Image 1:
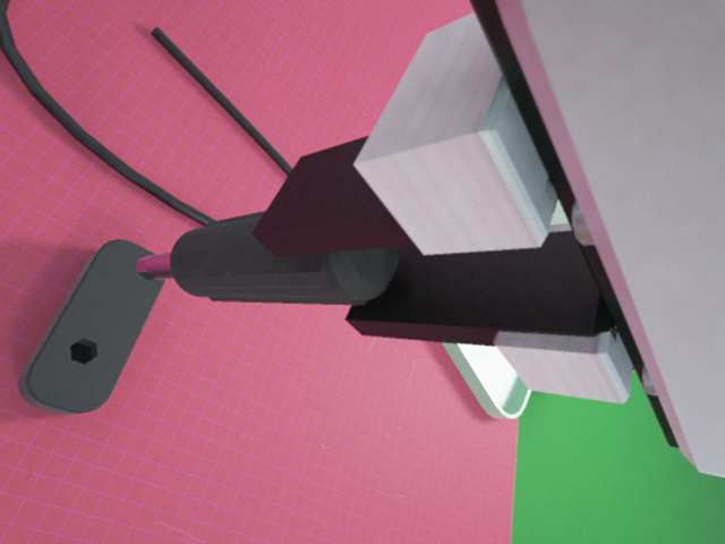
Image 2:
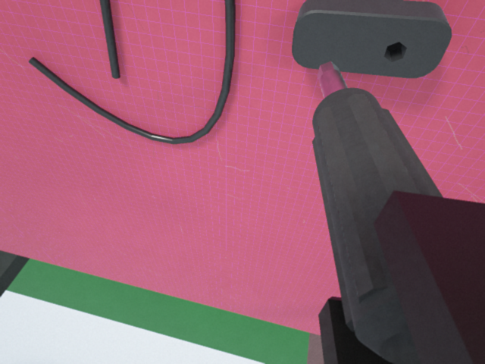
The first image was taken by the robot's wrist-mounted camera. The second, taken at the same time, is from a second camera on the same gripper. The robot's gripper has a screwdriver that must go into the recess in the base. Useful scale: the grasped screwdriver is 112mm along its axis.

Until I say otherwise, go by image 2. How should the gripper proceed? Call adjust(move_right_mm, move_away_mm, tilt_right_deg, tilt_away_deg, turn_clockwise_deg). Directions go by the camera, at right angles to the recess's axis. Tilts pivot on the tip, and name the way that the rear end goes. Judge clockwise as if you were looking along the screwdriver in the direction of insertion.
adjust(28.4, 10.1, -12, 6, -7)

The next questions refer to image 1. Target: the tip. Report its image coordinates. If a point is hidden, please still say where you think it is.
[147, 267]

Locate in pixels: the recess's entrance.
[84, 351]

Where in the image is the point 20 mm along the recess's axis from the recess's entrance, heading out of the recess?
[98, 343]

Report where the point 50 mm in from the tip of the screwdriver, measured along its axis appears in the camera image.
[217, 261]

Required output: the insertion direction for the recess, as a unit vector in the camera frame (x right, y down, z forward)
[-0.67, 0.25, 0.70]

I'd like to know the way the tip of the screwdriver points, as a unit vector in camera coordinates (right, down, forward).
[-0.74, 0.03, 0.68]

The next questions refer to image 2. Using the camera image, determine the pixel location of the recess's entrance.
[395, 52]

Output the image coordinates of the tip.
[327, 71]

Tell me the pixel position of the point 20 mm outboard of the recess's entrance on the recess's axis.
[399, 74]

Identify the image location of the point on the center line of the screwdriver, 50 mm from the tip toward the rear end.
[350, 132]

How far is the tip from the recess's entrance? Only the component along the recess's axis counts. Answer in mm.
26.6 mm

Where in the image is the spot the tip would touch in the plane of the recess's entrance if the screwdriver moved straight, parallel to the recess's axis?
[330, 43]

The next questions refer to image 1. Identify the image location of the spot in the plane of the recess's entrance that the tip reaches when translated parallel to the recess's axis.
[124, 284]

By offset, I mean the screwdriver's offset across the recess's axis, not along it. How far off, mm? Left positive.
-9.5 mm
